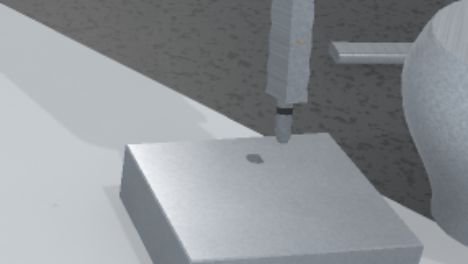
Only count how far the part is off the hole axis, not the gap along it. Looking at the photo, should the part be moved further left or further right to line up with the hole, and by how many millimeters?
Further left, 5 mm
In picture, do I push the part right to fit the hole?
No
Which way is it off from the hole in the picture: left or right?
Right
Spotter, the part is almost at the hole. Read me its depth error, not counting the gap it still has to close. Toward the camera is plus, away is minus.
-7 mm
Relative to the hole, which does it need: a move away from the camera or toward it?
toward
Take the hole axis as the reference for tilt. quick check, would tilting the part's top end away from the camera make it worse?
yes
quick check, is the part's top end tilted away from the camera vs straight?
yes
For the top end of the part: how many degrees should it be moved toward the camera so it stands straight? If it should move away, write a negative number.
+13°
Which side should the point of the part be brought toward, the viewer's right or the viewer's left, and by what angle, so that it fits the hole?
The viewer's left, 7°
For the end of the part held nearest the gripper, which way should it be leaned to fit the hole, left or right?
right
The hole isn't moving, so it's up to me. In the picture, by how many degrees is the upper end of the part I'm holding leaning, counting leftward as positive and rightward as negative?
7°
